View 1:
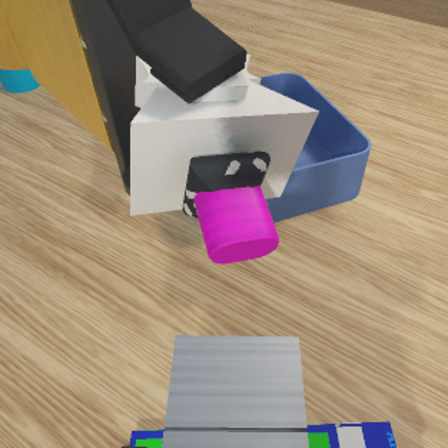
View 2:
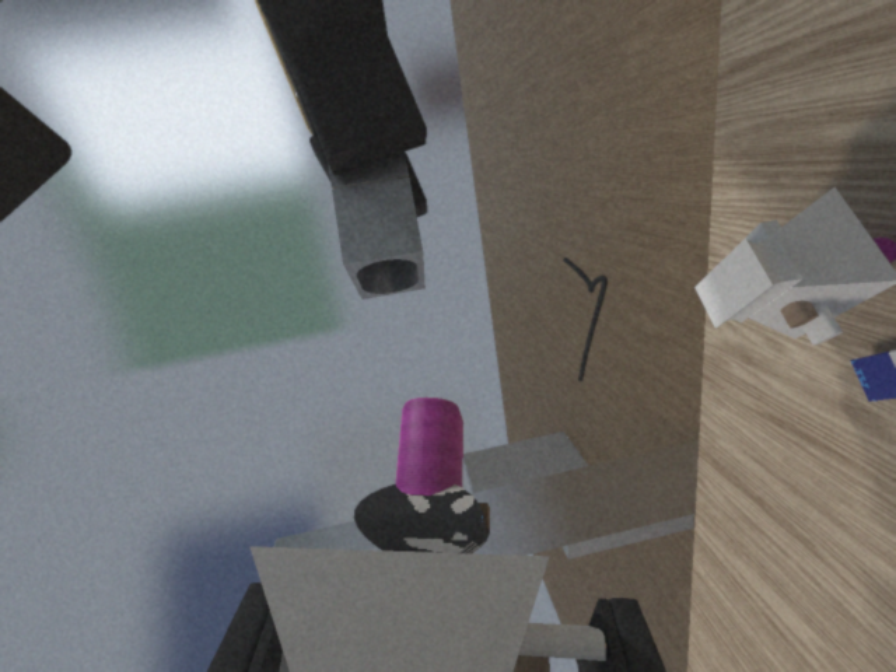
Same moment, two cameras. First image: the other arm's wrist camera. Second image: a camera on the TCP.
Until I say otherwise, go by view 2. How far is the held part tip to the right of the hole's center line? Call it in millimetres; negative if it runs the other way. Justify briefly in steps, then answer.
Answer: Leading end at [434, 412], hole at [389, 278]
Gap along the axis ≈ 31.5 mm
Pushed straight in, it lands at [409, 277]
Its miss has a component of 20.2 px to the right
Scale that way ≈ 4.38 px/mm
Offset = 20.2 / 4.38 = 4.6 mm
Final answer: +4.6
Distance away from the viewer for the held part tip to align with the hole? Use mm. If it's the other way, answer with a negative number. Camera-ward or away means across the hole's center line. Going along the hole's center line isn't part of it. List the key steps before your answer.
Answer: View 2: leading end at [434, 412], hole at [389, 278]
View 1: leading end at [245, 251], hole at [236, 356]
Let g be the gap along the axis, d the offset away from view 2's camera, and s the offset to the right in view 2
s ≈ 4.6 mm
In view 2 it looks 30.1 mm out along the axis: 0.94 g + 0.35 d - 0.01 s = 30.1
In view 1 it looks 1.9 mm across the axis (right is positive): 1.0 d + 0.01 s = 1.9
Solving: g = 31.4 mm, d = 1.9 mm
Final answer: -1.9
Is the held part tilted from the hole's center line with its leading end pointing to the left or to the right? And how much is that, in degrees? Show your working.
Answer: Leading end at [434, 412]
30 mm back along its center line: [426, 568]
If it were straight, that would be at [461, 559]
The difference has a component of 35.5 px to the left
At about 5.18 px/mm, that's 35.5 / 5.18 = 6.9 mm
Its rear end leans asin(6.9 / 30) = 13° that way, so its leading end points to the right
Final answer: Right, 13°
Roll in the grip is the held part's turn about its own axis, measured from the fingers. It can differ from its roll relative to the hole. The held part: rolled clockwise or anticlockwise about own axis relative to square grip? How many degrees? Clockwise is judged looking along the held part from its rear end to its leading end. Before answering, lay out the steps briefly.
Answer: Across its leading end, its midline runs from [408, 413] to [460, 412]
Square in the fingers, that would run from [408, 411] to [460, 413]
So it's rolled about 8° anticlockwise
Final answer: Anticlockwise, 8°
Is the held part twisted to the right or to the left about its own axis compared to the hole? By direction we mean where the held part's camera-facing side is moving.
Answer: Left
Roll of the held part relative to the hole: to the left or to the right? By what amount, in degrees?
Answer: Left, 8°
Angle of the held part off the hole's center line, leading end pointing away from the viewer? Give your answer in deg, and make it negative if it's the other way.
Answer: +17
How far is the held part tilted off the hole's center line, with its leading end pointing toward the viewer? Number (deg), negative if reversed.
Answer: -17
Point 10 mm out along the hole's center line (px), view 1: [237, 313]
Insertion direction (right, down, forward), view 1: [0.00, 0.68, -0.74]
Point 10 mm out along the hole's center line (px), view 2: [396, 320]
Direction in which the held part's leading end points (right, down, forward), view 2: [0.04, -0.88, 0.48]
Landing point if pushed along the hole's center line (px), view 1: [245, 366]
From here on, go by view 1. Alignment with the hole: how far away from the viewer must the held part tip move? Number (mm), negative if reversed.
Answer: -4.6
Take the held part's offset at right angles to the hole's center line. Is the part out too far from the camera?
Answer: Yes
